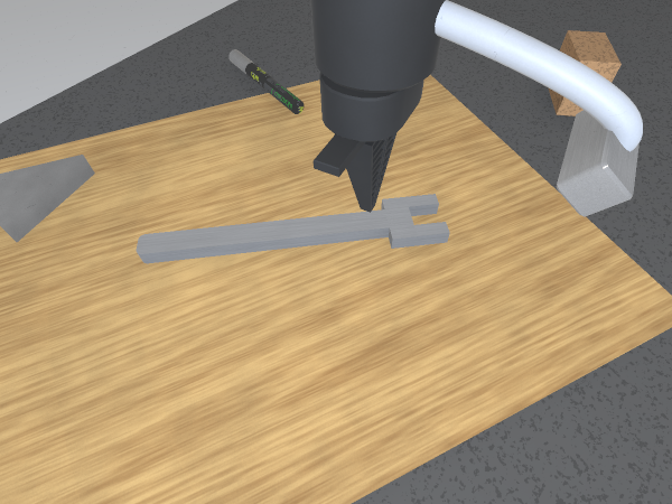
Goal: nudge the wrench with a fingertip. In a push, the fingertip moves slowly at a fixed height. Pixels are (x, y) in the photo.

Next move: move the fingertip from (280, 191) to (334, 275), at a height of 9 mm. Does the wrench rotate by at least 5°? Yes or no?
Yes
